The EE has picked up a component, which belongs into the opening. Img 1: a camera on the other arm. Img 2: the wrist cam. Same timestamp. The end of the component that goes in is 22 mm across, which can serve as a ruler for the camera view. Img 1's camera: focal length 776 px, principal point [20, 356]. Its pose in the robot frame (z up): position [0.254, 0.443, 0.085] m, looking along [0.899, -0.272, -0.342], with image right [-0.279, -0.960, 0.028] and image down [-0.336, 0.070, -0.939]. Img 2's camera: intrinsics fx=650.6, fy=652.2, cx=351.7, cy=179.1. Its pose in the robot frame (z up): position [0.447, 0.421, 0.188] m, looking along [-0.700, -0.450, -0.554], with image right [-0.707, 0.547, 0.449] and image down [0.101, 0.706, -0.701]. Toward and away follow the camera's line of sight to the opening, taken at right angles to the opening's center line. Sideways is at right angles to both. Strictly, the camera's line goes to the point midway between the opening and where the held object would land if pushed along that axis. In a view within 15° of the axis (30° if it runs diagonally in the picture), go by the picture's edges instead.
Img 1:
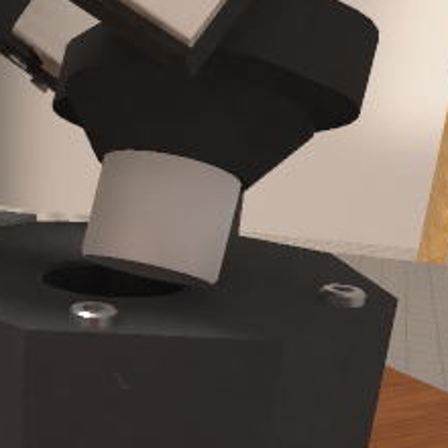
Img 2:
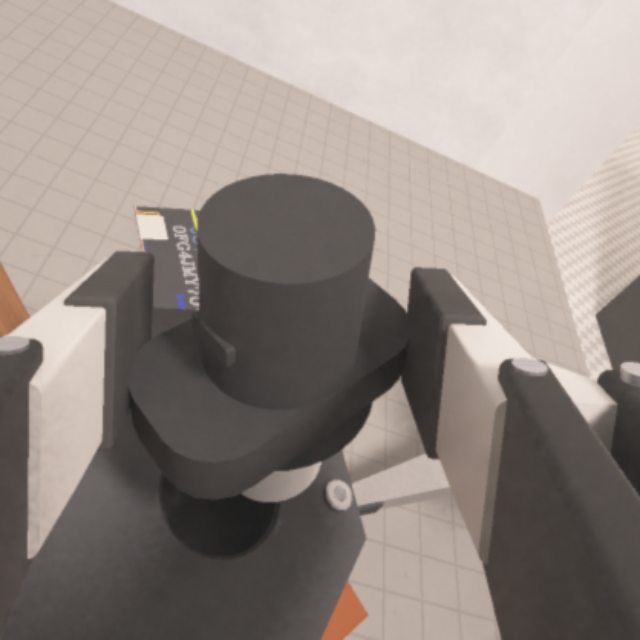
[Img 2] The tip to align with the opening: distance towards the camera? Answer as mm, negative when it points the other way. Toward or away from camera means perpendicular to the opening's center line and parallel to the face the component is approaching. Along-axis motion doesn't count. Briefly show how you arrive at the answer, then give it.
Img 2: tip at [271, 456], opening at [222, 490]
Img 1: tip at [147, 271], opening at [112, 276]
Let g be the gap along the axis, d the offset away from img 2's camera, and s the offset to the right in img 2
s ≈ 3.9 mm
In img 2 it looks 11.7 mm out along the axis: 0.49 g + 0.87 d - 0.02 s = 11.7
In img 1 it looks 1.2 mm out along the axis: 0.97 g - 0.17 d - 0.17 s = 1.2
Solving: g = 3.9 mm, d = 11.3 mm
Final answer: 11.3
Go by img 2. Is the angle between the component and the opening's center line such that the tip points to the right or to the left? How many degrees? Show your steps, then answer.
Tip at [271, 456]
50 mm back along its center line: [283, 291]
If it were straight, that would be at [377, 327]
The difference has a component of 95.6 px to the left
At about 5.56 px/mm, that's 95.6 / 5.56 = 17.2 mm
Its upper end leans asin(17.2 / 50) = 20° that way, so its tip points to the right
Final answer: right, 20°
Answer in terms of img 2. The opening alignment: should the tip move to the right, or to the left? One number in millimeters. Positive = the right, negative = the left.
-3.9
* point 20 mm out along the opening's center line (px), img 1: [121, 159]
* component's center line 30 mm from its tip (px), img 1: [192, 86]
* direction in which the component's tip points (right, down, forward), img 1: [-0.23, 0.97, 0.04]
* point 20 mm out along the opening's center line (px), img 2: [256, 445]
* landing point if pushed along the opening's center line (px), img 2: [265, 464]
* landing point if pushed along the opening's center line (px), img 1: [145, 294]
